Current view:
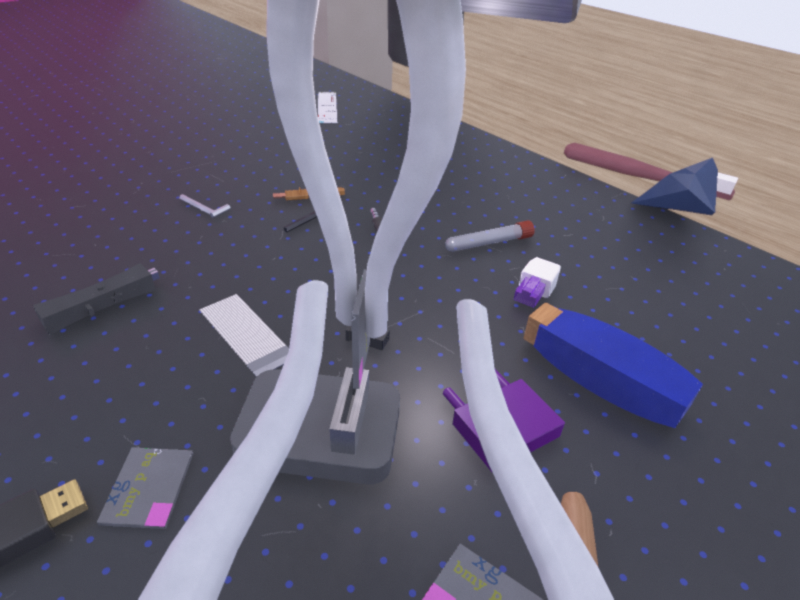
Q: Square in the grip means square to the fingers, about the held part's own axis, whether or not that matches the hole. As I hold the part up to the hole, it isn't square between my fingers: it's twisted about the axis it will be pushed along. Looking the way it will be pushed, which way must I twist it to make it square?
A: Clockwise

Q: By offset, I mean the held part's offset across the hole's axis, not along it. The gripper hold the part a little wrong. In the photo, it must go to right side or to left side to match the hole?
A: Left side

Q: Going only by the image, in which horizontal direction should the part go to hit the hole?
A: Leftward

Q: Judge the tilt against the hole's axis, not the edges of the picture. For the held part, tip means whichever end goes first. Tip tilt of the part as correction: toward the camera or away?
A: As correction, the tip should be tilted 2° away from the camera.

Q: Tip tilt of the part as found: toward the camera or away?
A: As found, the tip is tilted 2° toward the camera.

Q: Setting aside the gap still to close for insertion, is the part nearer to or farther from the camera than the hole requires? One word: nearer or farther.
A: nearer

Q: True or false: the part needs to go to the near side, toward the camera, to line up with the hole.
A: False
